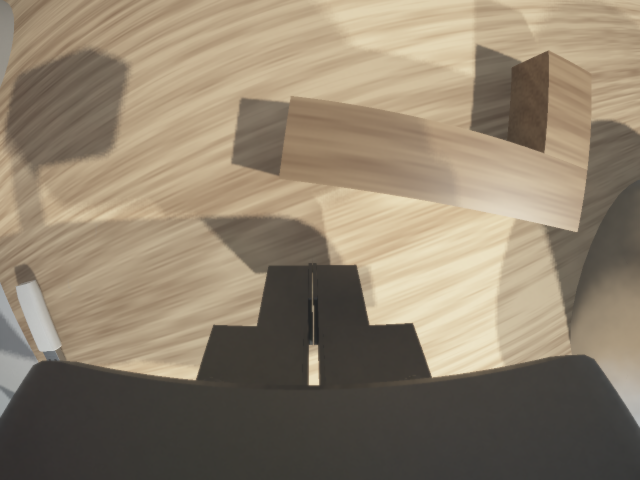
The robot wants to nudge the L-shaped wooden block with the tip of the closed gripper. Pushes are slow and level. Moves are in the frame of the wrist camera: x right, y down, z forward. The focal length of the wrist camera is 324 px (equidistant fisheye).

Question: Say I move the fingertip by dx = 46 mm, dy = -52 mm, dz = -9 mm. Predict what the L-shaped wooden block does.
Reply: It slides, and turns clockwise by about 20° (seen from above).

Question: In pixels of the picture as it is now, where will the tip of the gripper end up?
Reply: [448, 133]
